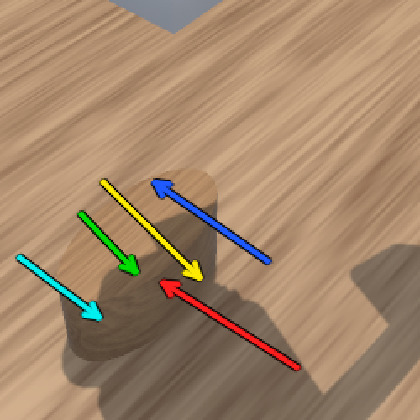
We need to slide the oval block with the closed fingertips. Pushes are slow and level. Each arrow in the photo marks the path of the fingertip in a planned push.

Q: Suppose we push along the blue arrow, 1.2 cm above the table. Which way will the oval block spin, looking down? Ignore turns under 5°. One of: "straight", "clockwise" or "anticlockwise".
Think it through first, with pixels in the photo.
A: The push goes from [268, 261] to [155, 182].
In the photo, it goes mostly left.
The center of mass is at [143, 261]. Projected to the push's height, it's at [143, 271].
The push's line passes above the center of mass.
Pushing left, above the center of mass, turns it counterclockwise.
Answer: anticlockwise
